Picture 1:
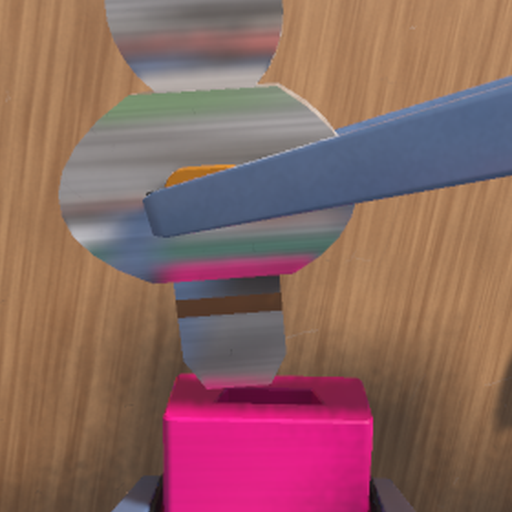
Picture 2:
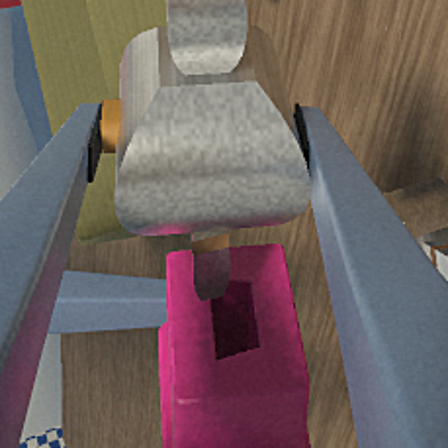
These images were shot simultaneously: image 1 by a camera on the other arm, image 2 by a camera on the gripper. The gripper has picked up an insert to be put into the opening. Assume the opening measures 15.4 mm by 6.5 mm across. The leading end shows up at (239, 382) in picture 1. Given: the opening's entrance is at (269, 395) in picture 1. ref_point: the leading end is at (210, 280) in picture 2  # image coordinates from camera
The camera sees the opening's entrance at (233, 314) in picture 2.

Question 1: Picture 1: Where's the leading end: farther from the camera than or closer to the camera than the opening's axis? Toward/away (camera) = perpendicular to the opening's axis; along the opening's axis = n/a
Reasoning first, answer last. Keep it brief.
Picture 1: leading end at (239, 382), opening at (269, 395)
Picture 2: leading end at (210, 280), opening at (233, 314)
Let g be the gap along the axis, d the offset away from picture 1's camera, and s the offset to the right in picture 1
s ≈ -4.3 mm
In picture 1 it looks 1.7 mm out along the axis: 0.94 g + 0.34 d + 0.01 s = 1.7
In picture 2 it looks -3.7 mm across the axis (right is positive): 0.99 d + 0.14 s = -3.7
Solving: g = 3.0 mm, d = -3.1 mm
So: closer
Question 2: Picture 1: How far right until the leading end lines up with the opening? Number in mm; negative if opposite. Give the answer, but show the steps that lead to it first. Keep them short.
Leading end at (239, 382), opening at (269, 395)
Gap along the axis ≈ 3.0 mm
Pushed straight in, it lands at (239, 402)
Its miss has a component of 30.3 px left
Scale that way ≈ 7.1 px/mm
Offset = 30.3 / 7.1 = 4.3 mm
So: 4.3
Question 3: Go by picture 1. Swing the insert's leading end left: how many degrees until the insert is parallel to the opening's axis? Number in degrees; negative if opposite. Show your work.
Leading end at (239, 382)
30 mm back along its center line: (215, 162)
If it were straight, that would be at (242, 162)
The difference has a component of 26.8 px left
At about 7.88 px/mm, that's 26.8 / 7.88 = 3.4 mm
Its tail end leans asin(3.4 / 30) = 7° that way, so its leading end points right
So: 7
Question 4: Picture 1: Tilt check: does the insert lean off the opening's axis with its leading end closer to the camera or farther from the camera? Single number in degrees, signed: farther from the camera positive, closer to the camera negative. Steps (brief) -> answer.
If it were straight, the insert would be seen about 71° from end-on
It's seen about 70° from end-on
Its tail end leans 71 - 70 = 1° closer to the camera, so its leading end points farther from the camera
So: 1
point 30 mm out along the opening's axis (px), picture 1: (275, 184)
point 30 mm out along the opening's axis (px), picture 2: (238, 159)
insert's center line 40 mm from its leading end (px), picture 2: (204, 46)
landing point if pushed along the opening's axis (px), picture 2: (210, 294)
